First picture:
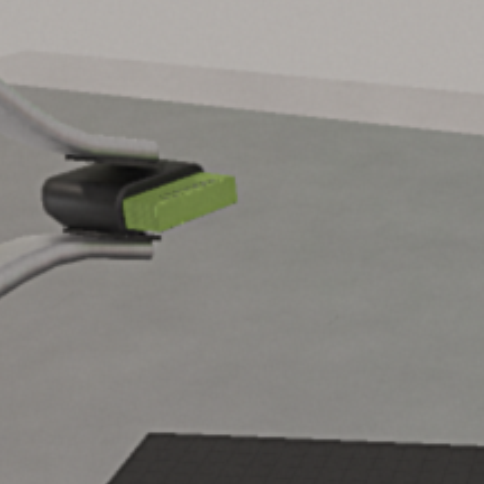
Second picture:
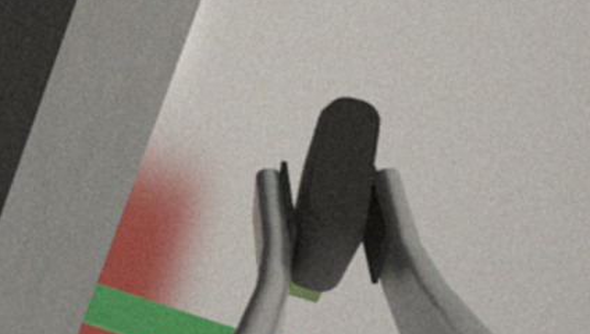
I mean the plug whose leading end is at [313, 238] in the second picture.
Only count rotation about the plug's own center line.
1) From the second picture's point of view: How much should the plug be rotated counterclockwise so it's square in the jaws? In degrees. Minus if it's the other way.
17

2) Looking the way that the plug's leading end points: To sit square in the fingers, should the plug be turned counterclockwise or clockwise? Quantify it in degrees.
counterclockwise, 17°

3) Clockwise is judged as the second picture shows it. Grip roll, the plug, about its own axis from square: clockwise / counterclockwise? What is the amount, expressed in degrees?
clockwise, 17°

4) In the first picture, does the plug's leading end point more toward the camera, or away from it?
toward
